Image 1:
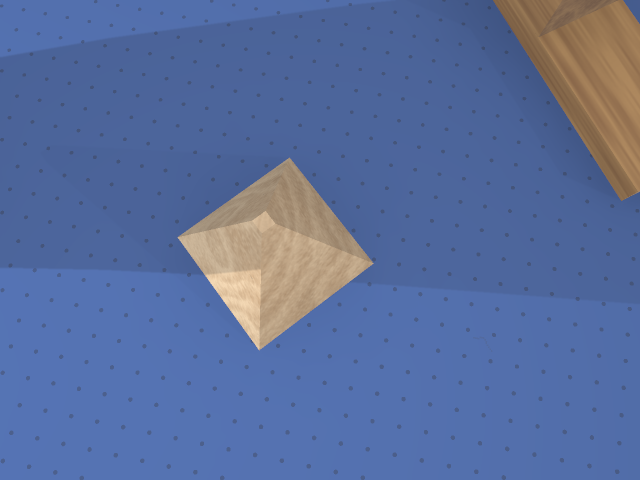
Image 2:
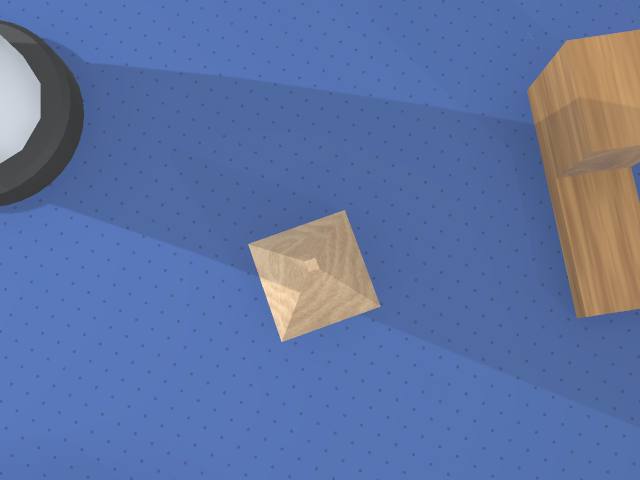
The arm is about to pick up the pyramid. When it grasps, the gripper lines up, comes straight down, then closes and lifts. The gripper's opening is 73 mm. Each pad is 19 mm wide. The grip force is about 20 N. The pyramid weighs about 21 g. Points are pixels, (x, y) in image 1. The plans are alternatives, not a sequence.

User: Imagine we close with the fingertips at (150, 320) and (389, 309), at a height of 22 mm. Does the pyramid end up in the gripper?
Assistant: No

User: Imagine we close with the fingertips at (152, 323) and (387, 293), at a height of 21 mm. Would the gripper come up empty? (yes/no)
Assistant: yes
